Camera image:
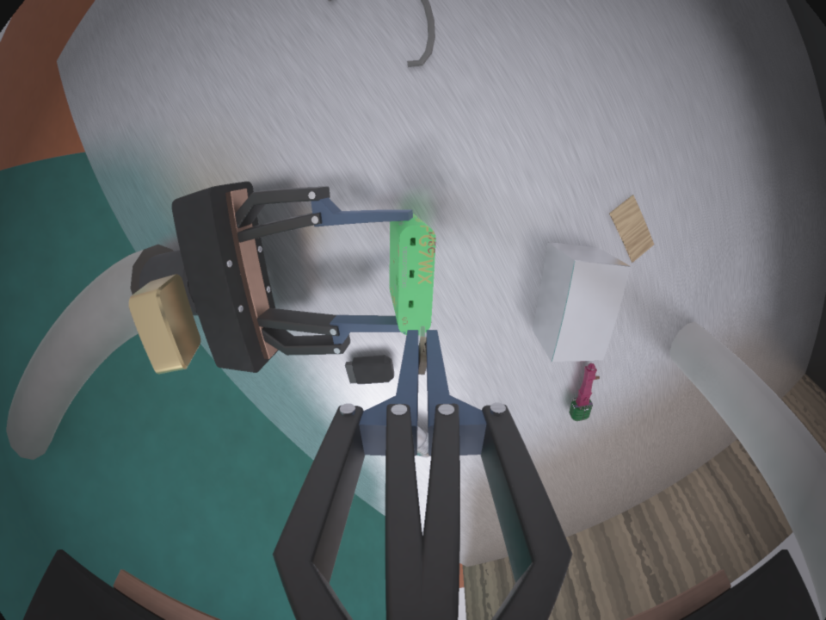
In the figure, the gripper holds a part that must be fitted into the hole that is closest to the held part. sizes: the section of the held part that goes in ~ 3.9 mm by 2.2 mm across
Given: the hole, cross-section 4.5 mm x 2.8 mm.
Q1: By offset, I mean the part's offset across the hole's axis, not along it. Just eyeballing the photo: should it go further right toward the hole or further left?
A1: It should go further left.
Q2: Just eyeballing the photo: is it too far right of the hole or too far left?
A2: It's too far right.
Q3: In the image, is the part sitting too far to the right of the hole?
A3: Yes
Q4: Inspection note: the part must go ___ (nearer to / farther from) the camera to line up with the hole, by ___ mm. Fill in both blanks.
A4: Nearer to, 3.0 mm
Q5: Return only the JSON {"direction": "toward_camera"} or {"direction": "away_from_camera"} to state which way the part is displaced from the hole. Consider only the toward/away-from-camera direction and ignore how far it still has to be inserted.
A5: {"direction": "away_from_camera"}
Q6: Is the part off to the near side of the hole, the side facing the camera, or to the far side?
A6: far
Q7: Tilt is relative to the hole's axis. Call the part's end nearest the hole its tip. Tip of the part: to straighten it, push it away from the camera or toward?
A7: Toward
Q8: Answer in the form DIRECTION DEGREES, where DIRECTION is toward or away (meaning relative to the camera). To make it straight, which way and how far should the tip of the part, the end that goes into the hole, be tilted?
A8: toward 5
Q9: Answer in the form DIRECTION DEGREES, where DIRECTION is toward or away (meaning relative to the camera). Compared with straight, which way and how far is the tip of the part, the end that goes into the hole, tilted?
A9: away 5
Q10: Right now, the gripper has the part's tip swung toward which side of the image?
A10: Right
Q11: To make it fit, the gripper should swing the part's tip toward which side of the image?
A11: Left
